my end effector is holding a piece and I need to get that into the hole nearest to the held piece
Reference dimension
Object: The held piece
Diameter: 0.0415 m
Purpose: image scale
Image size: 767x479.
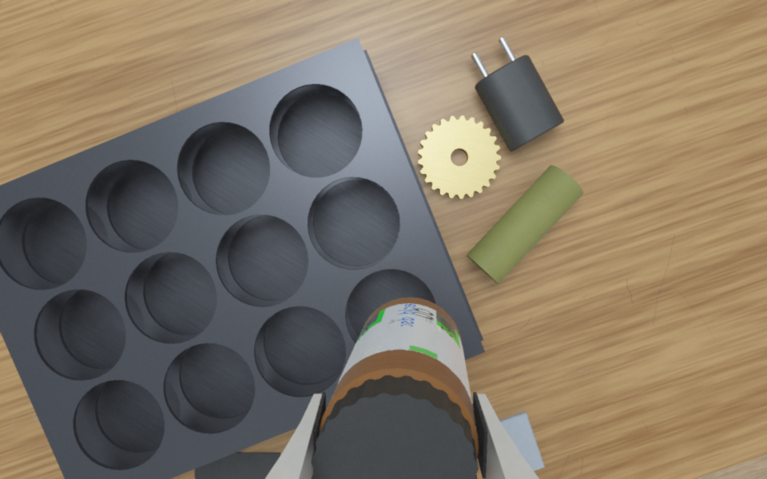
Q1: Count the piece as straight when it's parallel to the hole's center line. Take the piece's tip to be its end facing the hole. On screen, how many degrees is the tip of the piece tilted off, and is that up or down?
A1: 4.3°, up
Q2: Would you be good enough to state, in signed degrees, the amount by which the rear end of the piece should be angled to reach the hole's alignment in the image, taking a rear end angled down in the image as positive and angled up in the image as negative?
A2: -4.3°
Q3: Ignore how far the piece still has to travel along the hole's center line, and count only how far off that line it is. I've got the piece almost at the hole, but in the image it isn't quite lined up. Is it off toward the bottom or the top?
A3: bottom
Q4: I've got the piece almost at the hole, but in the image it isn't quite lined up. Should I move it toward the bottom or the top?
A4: top
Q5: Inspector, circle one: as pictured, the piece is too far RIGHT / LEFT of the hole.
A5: Right
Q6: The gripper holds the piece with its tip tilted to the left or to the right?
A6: The tip is tilted to the right.
